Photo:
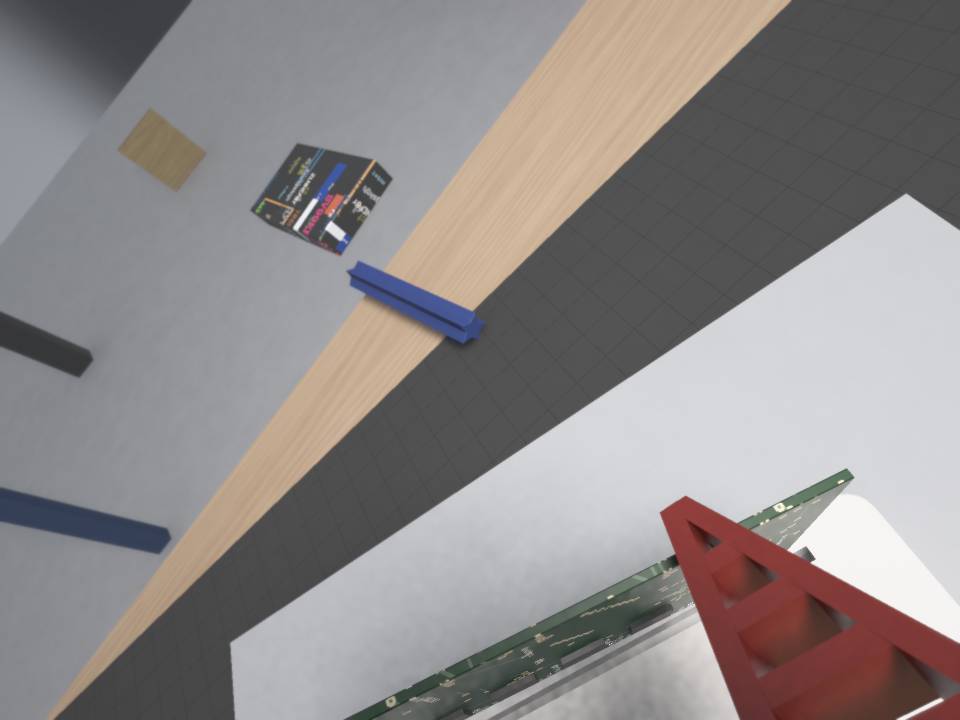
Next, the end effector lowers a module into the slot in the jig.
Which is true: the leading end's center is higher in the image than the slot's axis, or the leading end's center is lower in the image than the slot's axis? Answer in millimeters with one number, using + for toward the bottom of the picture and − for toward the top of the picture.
2

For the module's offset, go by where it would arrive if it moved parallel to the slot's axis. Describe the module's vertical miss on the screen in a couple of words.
Too far down

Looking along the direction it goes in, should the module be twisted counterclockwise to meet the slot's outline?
No.

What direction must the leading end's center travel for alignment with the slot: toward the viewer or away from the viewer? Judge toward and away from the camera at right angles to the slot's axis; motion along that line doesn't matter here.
toward

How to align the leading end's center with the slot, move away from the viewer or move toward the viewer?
toward

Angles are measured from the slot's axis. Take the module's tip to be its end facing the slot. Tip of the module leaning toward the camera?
No

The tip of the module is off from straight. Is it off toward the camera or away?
away

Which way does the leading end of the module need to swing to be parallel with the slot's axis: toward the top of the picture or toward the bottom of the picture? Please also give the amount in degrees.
up, 5°

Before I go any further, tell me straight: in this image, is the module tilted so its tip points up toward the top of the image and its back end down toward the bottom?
No

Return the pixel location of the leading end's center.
[572, 660]

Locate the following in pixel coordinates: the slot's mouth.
[616, 657]

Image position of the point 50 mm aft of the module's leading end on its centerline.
[550, 623]

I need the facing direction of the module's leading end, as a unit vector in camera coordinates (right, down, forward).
[0.19, 0.51, 0.84]

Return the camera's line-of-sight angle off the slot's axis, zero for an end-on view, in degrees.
20°

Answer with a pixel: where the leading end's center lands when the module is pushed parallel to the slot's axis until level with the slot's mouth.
[605, 665]

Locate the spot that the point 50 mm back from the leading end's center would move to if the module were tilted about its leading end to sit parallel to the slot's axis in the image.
[430, 639]
